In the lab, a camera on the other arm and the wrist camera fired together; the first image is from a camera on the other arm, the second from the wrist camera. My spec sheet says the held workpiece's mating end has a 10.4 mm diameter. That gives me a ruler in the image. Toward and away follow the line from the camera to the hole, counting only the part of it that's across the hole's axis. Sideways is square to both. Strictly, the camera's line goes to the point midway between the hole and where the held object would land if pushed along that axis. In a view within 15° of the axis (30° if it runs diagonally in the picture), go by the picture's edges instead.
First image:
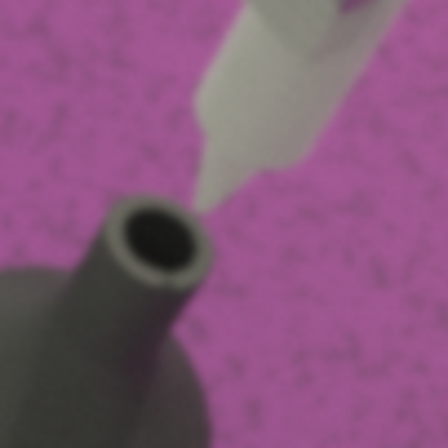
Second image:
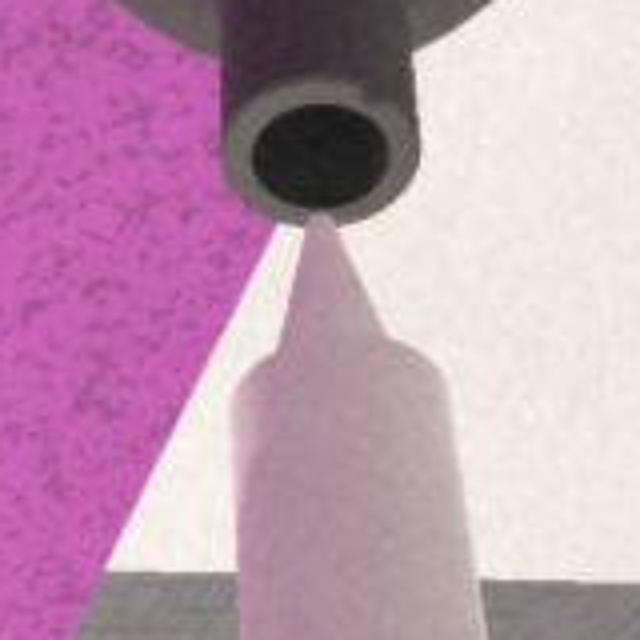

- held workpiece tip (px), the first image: (201, 206)
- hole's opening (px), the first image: (160, 240)
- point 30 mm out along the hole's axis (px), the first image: (247, 98)
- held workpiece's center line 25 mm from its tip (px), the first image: (273, 88)
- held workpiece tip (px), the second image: (320, 223)
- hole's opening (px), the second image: (320, 157)
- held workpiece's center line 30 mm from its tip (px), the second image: (351, 530)
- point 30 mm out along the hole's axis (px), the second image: (331, 440)
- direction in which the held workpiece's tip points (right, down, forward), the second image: [-0.05, -0.76, 0.65]
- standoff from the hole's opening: 10.3 mm
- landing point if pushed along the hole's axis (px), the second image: (316, 134)
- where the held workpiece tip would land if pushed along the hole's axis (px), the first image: (173, 252)
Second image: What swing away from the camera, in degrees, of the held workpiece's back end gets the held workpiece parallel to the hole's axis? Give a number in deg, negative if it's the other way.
0
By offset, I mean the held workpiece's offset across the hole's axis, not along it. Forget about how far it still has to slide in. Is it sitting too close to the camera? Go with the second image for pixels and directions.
Yes
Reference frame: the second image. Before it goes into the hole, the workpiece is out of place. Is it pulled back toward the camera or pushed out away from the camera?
Pulled back
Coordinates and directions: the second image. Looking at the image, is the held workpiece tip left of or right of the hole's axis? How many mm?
left, 0.2 mm
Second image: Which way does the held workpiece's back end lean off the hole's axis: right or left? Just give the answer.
right
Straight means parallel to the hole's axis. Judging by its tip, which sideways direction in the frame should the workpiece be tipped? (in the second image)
Right
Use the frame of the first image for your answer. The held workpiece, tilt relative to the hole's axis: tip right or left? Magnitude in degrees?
right, 1°
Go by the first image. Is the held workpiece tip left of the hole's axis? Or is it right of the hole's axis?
right
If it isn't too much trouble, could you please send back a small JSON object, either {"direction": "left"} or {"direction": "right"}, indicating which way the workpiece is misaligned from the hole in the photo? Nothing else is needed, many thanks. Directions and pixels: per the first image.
{"direction": "right"}
